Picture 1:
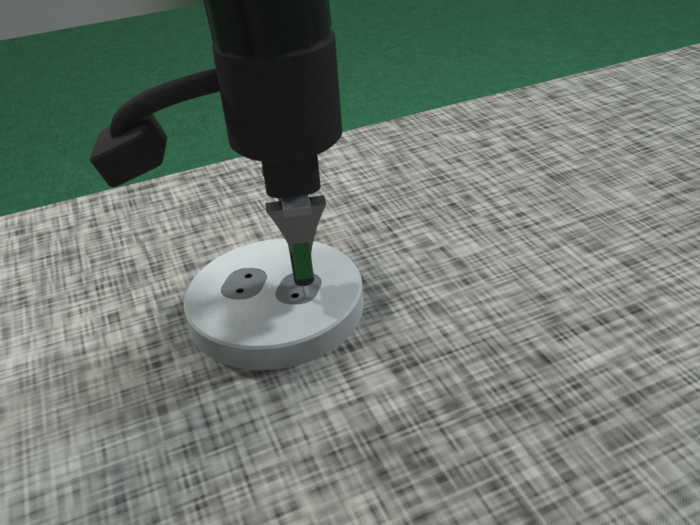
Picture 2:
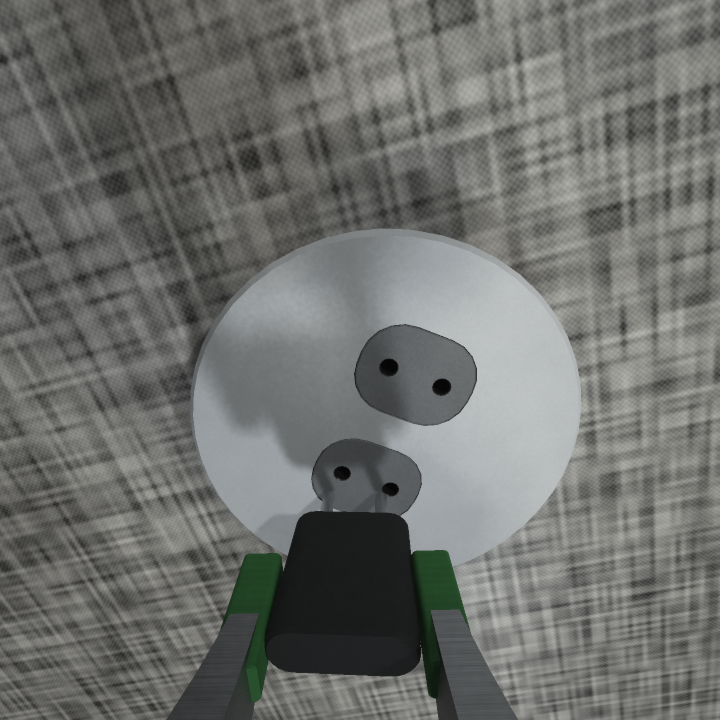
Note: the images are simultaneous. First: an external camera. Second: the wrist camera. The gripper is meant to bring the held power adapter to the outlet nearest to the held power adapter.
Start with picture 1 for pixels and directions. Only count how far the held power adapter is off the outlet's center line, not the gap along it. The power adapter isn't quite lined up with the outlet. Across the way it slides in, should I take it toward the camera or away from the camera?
away

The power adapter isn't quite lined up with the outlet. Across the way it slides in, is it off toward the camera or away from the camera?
toward

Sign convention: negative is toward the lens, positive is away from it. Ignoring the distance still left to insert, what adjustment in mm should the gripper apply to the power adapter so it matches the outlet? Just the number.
4

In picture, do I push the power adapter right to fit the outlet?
No

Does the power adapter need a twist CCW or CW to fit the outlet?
It needs a 22° twist CW.
